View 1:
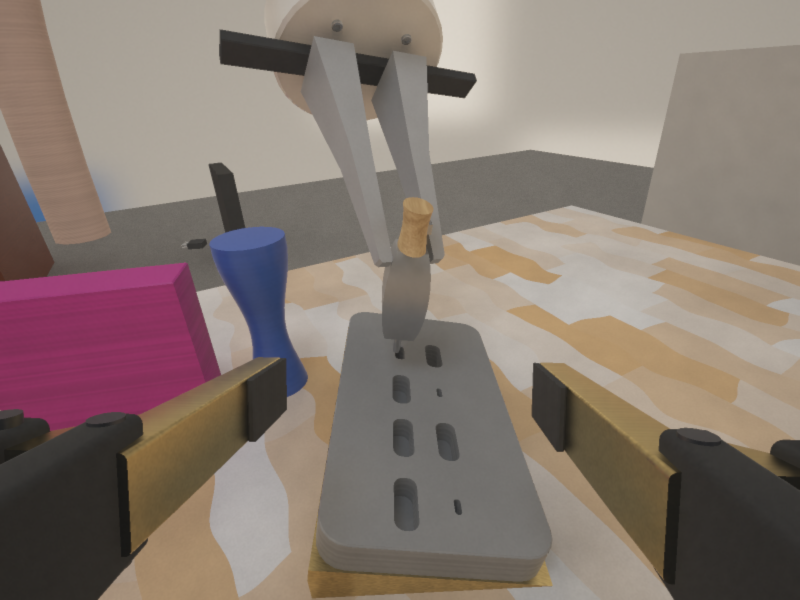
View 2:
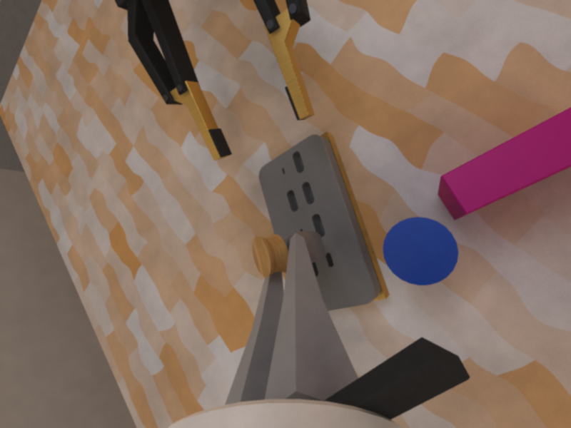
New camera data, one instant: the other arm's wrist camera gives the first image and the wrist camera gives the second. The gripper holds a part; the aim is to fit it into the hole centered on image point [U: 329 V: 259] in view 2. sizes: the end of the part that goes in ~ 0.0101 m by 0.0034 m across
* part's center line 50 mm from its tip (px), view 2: [282, 252]
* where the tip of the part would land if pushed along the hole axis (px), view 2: [328, 245]
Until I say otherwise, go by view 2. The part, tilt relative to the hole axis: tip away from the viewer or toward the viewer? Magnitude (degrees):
away, 1°
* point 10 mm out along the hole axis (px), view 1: [402, 335]
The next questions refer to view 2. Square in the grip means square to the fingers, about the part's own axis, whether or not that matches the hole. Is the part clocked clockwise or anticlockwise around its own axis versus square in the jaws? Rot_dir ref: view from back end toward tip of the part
clockwise
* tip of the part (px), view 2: [322, 246]
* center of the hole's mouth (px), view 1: [399, 352]
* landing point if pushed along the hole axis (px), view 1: [392, 364]
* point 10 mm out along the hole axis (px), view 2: [322, 261]
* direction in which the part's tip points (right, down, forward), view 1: [-0.14, 0.88, 0.46]
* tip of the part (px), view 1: [395, 348]
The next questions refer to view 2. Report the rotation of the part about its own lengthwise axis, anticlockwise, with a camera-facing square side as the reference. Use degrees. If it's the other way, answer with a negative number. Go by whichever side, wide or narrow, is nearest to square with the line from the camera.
9
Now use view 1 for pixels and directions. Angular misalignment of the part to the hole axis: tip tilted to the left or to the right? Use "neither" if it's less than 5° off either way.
neither
